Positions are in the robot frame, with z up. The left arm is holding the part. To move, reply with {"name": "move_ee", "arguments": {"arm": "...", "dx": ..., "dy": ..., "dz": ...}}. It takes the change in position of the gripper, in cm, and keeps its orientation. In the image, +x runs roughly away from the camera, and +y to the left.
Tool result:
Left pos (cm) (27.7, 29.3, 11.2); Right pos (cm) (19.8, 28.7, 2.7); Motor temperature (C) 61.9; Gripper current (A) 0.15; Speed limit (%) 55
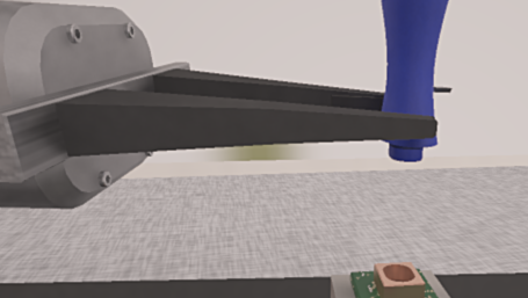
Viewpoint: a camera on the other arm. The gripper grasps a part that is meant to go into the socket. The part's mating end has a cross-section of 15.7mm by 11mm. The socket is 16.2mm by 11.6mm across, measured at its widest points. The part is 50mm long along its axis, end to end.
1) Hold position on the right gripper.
{"name": "move_ee", "arguments": {"arm": "right", "dx": 0.0, "dy": 0.0, "dz": 0.0}}
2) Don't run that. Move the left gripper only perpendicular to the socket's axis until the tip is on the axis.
{"name": "move_ee", "arguments": {"arm": "left", "dx": 0.0, "dy": 0.0, "dz": 0.0}}
